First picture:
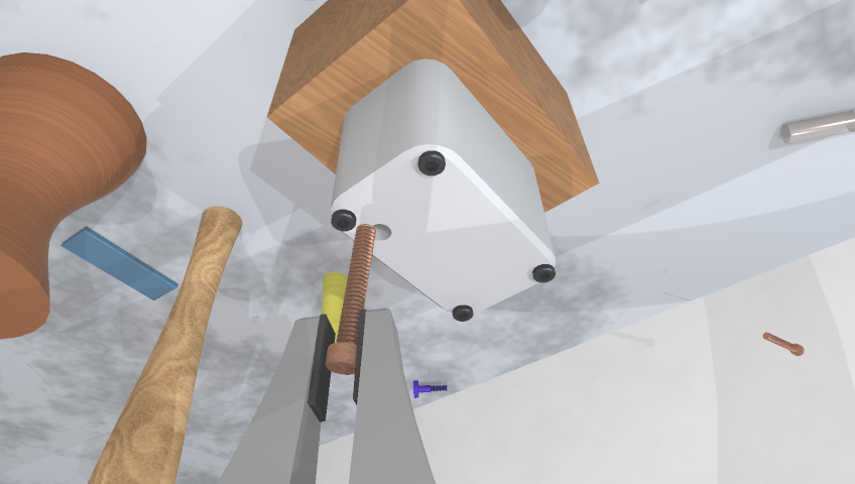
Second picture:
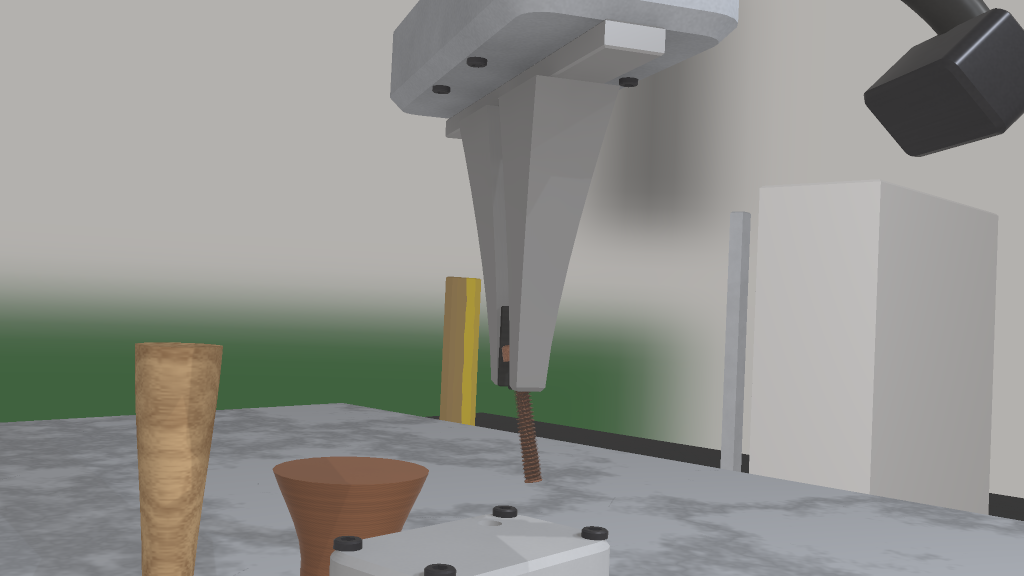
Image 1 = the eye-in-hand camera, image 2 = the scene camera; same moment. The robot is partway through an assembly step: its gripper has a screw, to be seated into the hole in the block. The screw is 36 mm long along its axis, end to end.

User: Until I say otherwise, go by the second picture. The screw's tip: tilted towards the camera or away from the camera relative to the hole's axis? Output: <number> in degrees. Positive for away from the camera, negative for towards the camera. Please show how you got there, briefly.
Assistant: If it were straight, the screw would be seen about 79° from end-on
It's seen about 83° from end-on
Its tail end leans 83 - 79 = 4° away from the camera, so its tip points towards the camera
Answer: -4

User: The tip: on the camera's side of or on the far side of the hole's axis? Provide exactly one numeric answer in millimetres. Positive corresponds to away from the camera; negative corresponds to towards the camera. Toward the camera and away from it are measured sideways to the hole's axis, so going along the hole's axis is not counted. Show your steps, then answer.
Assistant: The second picture: tip at (533, 481), hole at (489, 523)
The first picture: tip at (366, 229), hole at (379, 232)
Let g be the gap along the axis, d the offset away from the second picture's camera, and s the offset to the right in the second picture
s ≈ 10.9 mm
In the second picture it looks 11.0 mm out along the axis: 0.97 g + 0.23 d = 11.0
In the first picture it looks -3.3 mm across the axis (right is positive): -1.0 d + 0.08 s = -3.3
Solving: g = 10.4 mm, d = 4.2 mm
Answer: 4.2

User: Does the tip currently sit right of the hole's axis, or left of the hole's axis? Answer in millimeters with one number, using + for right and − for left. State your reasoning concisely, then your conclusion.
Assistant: Tip at (533, 481), hole at (489, 523)
Gap along the axis ≈ 10.4 mm
Pushed straight in, it lands at (531, 521)
Its miss has a component of 42.1 px right
Scale that way ≈ 3.85 px/mm
Offset = 42.1 / 3.85 = 10.9 mm
Answer: 10.9

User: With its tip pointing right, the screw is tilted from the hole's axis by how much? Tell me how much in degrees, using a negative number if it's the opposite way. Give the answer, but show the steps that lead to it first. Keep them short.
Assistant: Tip at (533, 481)
20 mm back along its center line: (523, 405)
If it were straight, that would be at (536, 405)
The difference has a component of 12.9 px left
At about 3.8 px/mm, that's 12.9 / 3.8 = 3.4 mm
Its tail end leans asin(3.4 / 20) = 10° that way, so its tip points right
Answer: 10
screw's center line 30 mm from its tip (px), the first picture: (347, 341)
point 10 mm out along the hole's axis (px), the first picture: (378, 259)
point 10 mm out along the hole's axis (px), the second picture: (491, 484)
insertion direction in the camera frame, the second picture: [-0.04, 1.00, -0.02]
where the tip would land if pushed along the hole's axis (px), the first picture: (368, 201)

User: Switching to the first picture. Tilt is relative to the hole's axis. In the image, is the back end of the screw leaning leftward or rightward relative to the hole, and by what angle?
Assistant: Leftward, 4°

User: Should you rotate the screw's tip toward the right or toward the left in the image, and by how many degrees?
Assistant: Toward the left, 4°
